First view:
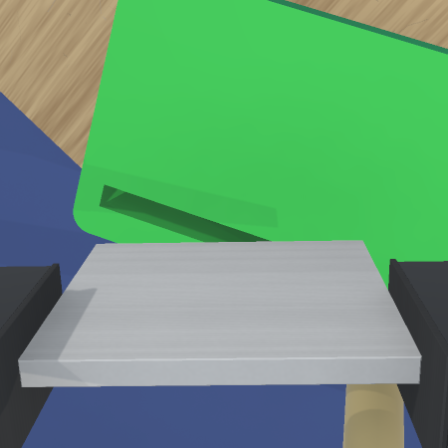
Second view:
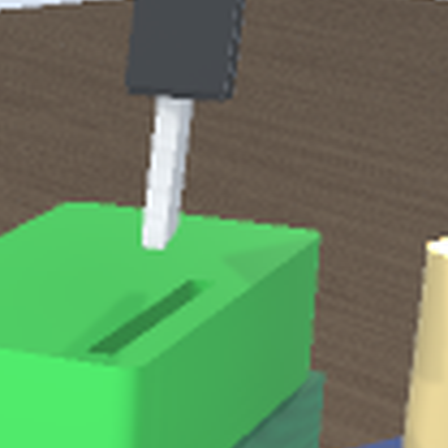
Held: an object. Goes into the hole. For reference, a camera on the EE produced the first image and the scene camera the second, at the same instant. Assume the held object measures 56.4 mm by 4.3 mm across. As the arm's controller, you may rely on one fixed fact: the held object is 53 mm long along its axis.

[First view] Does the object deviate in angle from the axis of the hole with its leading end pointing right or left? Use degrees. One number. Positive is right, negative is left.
-10.5

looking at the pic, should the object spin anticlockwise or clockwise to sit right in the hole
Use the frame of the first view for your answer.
clockwise

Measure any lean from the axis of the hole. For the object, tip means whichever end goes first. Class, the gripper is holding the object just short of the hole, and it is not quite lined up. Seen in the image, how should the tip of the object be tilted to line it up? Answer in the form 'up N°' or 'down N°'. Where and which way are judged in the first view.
down 2.7°
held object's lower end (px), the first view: (229, 251)
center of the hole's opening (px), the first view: (214, 233)
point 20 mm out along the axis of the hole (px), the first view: (192, 257)
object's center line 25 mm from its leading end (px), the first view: (225, 296)
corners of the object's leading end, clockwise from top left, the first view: (96, 243), (362, 239), (361, 259), (98, 262)
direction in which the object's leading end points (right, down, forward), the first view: [0.01, -0.32, 0.95]
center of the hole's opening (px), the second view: (154, 315)
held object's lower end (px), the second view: (160, 237)
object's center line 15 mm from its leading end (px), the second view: (169, 162)
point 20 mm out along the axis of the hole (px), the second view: (159, 217)
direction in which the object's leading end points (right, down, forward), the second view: [-0.08, 0.98, 0.20]
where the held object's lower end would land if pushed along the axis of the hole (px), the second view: (156, 306)
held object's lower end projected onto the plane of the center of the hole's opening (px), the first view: (242, 234)

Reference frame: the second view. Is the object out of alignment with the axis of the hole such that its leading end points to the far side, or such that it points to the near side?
near side
